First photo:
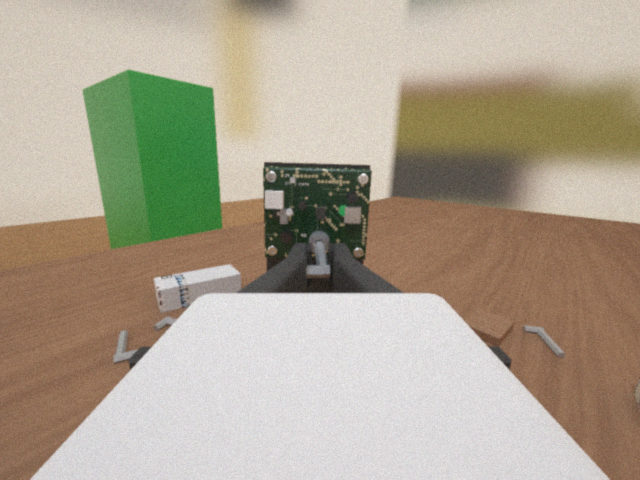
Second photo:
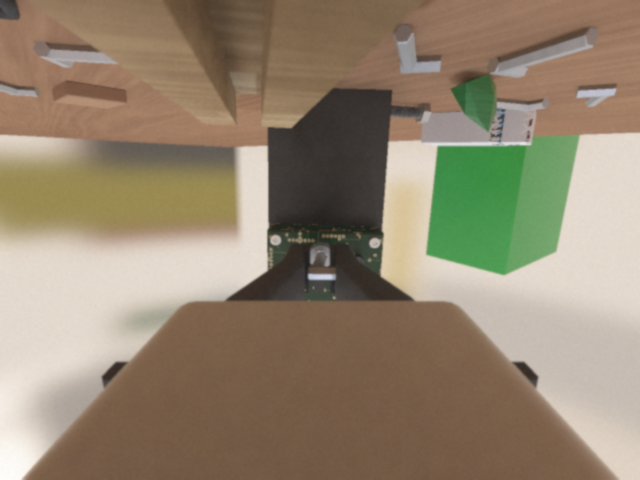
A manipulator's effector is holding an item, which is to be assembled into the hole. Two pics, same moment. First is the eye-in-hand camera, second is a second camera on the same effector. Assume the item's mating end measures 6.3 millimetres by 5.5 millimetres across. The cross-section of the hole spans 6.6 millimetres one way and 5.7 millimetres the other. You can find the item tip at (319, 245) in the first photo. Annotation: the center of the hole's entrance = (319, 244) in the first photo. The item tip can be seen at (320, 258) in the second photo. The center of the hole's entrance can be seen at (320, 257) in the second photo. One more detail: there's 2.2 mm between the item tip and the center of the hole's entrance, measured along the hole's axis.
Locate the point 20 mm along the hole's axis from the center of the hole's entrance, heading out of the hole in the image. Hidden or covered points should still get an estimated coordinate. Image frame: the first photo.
(319, 254)
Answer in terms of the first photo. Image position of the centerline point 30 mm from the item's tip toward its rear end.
(322, 266)
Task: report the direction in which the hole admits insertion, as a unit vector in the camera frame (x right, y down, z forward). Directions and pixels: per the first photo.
[-0.01, -0.28, 0.96]
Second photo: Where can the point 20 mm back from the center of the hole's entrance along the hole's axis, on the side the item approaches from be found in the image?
(320, 268)
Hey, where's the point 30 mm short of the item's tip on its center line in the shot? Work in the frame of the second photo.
(316, 270)
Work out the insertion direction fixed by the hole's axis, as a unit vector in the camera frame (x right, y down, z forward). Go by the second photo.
[0.01, -0.23, 0.97]
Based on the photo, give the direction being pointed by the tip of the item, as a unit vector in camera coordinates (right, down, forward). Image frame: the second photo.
[0.06, -0.13, 0.99]
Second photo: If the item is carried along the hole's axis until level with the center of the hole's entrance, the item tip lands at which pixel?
(320, 257)
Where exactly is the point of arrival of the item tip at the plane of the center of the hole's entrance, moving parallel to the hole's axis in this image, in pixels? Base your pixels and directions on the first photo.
(319, 244)
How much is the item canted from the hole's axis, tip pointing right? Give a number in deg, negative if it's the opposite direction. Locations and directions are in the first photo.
-3
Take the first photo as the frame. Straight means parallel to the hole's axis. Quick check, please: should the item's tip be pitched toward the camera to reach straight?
No
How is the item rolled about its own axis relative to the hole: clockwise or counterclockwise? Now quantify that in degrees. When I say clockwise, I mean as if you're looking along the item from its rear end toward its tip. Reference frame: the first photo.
counterclockwise, 2°
